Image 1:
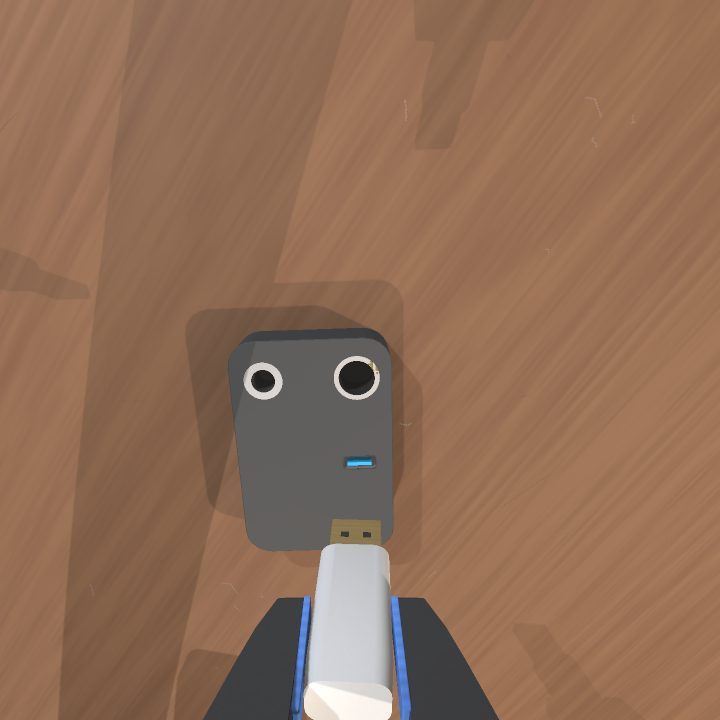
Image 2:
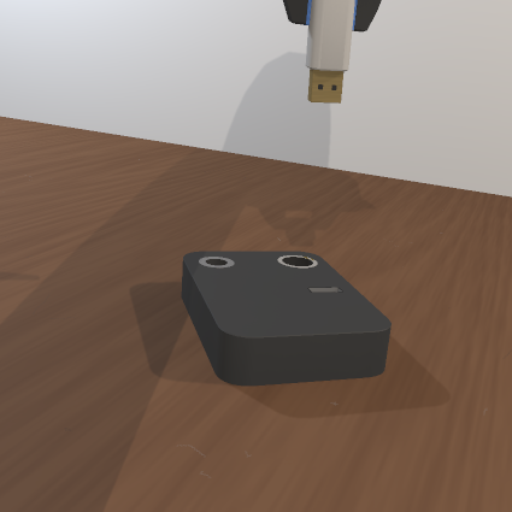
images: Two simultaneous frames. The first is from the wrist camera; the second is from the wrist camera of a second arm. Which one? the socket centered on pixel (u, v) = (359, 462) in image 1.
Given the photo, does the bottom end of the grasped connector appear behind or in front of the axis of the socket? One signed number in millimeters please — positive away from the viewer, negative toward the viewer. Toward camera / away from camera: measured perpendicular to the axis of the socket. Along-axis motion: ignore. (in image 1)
-18.8

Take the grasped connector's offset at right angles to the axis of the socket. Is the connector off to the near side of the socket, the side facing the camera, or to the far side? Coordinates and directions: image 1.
near

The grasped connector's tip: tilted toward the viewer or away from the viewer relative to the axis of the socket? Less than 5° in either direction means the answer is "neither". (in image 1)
neither

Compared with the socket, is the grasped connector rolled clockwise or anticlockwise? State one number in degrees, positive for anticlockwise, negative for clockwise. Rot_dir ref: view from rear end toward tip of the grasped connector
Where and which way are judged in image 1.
-2

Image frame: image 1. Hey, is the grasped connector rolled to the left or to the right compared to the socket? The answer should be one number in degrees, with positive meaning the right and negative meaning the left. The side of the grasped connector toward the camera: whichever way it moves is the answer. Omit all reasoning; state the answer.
2

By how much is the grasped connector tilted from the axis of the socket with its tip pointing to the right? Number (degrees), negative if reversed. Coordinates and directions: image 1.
3

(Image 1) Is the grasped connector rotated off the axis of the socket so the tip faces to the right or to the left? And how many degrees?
3° right
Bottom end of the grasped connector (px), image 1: (356, 526)
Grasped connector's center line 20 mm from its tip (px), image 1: (353, 588)
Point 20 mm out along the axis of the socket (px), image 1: (360, 489)
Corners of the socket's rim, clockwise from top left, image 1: (343, 457), (375, 456), (375, 467), (344, 468)
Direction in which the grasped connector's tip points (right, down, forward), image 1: [0.04, -0.36, 0.93]
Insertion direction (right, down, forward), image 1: [0.00, -0.29, 0.96]
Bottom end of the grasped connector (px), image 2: (324, 101)
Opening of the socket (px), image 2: (325, 289)
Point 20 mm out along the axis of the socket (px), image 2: (330, 240)
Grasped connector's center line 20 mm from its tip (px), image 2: (328, 46)
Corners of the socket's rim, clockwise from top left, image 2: (308, 288), (338, 287), (342, 291), (312, 292)
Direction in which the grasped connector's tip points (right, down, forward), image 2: [-0.09, 0.92, 0.39]
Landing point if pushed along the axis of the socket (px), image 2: (306, 274)
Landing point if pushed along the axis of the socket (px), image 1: (354, 418)

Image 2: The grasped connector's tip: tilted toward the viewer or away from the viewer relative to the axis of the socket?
Away

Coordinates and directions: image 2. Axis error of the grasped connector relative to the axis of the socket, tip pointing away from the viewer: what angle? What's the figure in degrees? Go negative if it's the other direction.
4
